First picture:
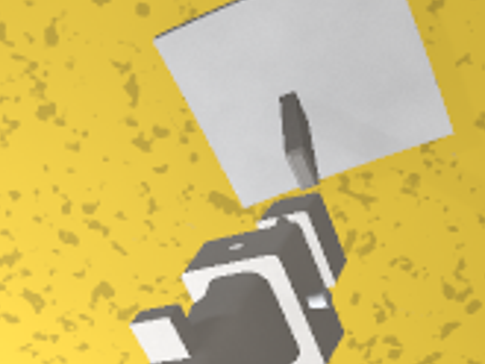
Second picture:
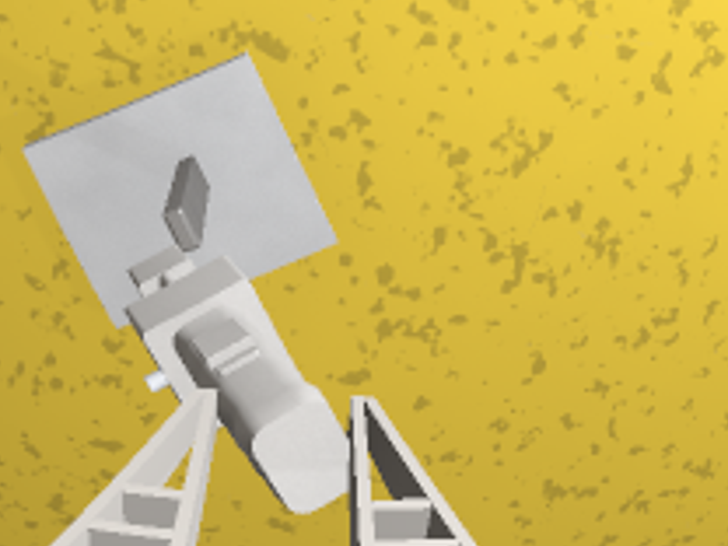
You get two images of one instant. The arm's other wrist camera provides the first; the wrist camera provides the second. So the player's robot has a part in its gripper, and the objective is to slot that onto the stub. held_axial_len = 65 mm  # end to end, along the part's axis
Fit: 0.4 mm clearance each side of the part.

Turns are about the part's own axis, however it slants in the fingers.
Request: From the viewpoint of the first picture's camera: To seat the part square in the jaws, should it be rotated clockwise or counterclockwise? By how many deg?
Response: Clockwise, 27.5°

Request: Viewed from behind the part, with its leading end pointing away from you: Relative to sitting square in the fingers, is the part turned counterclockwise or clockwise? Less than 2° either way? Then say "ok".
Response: Counterclockwise

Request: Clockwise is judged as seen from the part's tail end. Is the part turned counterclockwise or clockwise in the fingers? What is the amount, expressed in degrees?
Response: Counterclockwise, 27.5°

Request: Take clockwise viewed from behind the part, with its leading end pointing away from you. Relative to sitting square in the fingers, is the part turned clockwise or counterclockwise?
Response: Counterclockwise
